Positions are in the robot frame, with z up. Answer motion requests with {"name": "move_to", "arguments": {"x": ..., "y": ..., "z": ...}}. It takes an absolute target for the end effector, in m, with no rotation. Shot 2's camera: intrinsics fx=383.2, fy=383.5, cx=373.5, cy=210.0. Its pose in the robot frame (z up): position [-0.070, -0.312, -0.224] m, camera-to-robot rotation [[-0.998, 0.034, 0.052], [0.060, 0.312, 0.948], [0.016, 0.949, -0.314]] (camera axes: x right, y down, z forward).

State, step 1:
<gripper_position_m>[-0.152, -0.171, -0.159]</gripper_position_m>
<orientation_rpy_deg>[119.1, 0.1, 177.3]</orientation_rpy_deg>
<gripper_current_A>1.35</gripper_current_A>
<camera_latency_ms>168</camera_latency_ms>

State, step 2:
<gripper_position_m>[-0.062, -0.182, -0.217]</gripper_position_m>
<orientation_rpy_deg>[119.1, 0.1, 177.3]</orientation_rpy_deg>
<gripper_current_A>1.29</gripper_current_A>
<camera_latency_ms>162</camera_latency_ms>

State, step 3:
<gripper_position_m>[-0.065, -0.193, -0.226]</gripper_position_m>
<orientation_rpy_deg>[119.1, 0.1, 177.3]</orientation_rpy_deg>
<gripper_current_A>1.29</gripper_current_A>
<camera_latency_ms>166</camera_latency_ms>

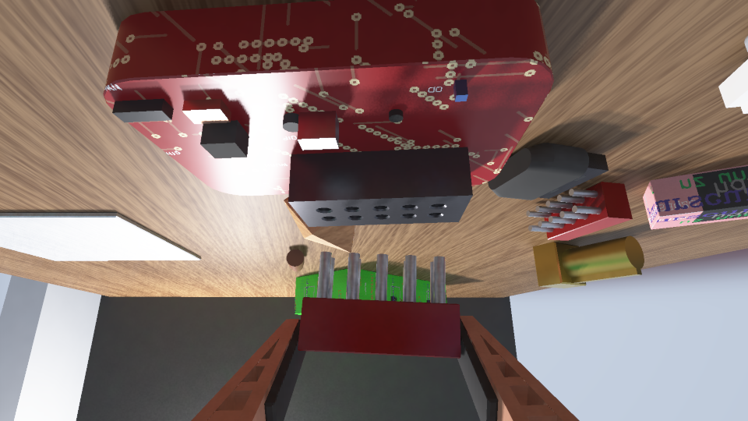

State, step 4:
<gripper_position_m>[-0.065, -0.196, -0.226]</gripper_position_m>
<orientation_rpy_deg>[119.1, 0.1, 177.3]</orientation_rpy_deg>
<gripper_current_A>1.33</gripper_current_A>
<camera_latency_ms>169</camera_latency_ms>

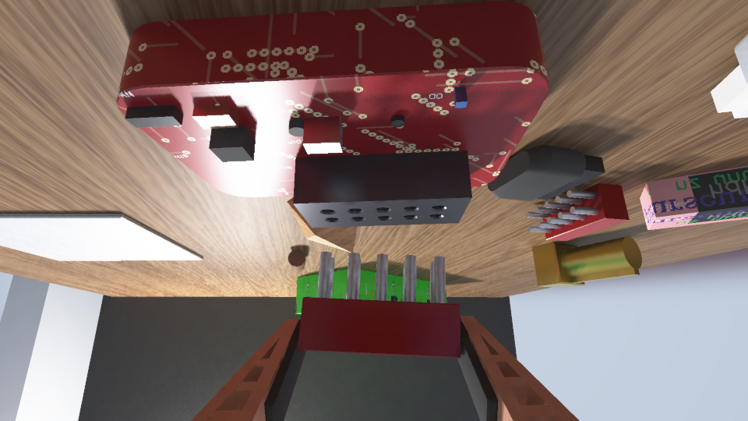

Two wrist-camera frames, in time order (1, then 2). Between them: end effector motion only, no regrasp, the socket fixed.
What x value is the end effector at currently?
-0.065
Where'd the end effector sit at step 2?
[-0.062, -0.182, -0.217]
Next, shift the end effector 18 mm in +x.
{"name": "move_to", "arguments": {"x": -0.047, "y": -0.196, "z": -0.226}}
